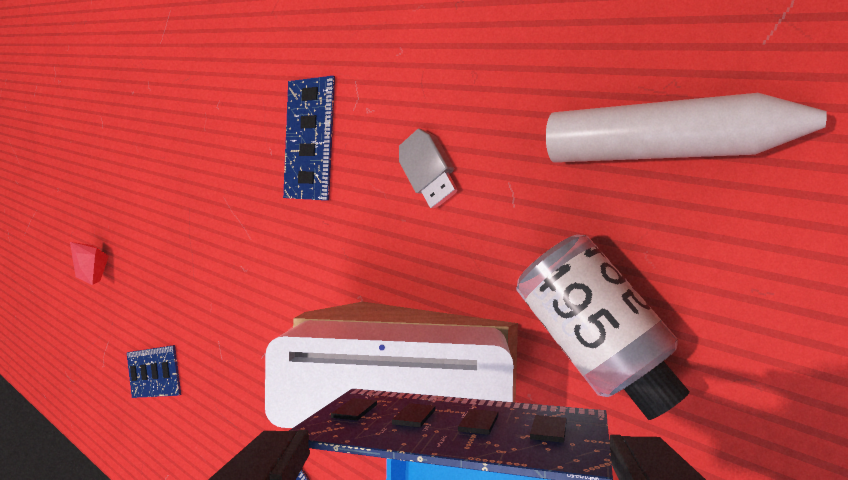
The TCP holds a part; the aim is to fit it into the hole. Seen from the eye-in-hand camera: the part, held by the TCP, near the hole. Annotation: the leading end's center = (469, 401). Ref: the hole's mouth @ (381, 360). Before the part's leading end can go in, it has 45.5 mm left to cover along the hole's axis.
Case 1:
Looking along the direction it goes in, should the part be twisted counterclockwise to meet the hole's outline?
No.
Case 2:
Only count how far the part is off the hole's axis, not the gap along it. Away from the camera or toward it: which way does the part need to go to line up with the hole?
away
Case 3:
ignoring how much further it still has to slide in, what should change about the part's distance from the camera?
make it farther
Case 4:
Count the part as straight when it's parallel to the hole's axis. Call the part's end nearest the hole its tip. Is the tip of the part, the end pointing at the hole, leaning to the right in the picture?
Yes
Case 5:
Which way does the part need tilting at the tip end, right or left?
Left
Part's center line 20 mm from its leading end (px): (447, 433)
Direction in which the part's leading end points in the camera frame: [0.31, -0.02, 0.95]
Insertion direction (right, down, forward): [0.08, -0.04, 1.00]
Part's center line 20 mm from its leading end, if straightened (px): (470, 436)
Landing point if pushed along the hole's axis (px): (469, 352)
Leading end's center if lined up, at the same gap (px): (350, 411)
